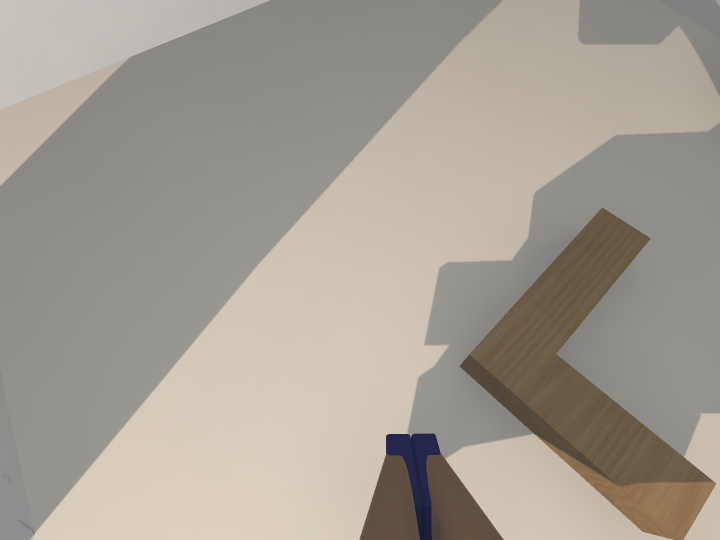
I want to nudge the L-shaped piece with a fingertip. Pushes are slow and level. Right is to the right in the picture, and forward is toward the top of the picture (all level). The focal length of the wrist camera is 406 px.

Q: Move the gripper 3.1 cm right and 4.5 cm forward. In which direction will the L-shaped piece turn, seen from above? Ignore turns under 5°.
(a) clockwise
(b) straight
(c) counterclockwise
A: a
